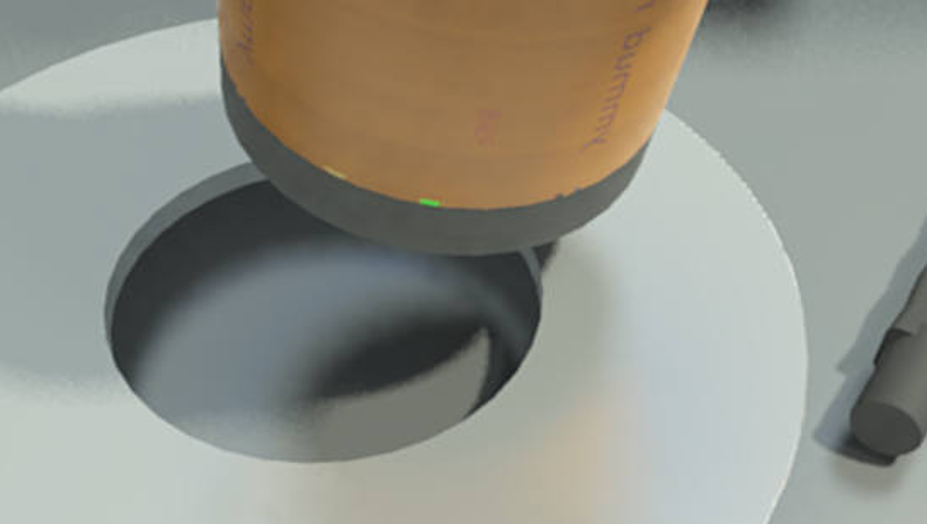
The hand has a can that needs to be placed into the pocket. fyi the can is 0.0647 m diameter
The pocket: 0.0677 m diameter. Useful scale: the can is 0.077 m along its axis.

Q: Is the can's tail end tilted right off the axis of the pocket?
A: Yes
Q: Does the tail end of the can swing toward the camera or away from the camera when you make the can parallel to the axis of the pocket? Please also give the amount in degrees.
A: Away, 8°
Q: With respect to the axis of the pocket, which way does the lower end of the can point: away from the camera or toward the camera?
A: Away
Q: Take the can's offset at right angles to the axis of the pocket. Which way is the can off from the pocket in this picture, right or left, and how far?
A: Right, 18.6 mm
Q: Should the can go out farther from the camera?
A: No
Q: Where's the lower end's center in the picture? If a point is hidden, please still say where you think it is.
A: x=438, y=96
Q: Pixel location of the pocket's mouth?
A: x=325, y=287
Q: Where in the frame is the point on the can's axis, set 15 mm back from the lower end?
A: x=451, y=16
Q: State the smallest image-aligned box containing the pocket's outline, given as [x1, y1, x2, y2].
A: [103, 149, 542, 462]
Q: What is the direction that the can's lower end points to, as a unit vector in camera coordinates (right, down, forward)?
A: [-0.14, 0.52, 0.84]
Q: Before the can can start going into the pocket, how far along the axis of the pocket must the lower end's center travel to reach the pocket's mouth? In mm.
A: 21.3 mm
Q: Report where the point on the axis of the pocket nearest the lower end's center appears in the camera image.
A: x=314, y=180
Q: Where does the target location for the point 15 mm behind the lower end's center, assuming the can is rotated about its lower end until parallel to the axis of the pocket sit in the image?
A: x=438, y=8
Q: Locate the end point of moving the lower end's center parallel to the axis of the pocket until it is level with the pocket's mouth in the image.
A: x=437, y=204
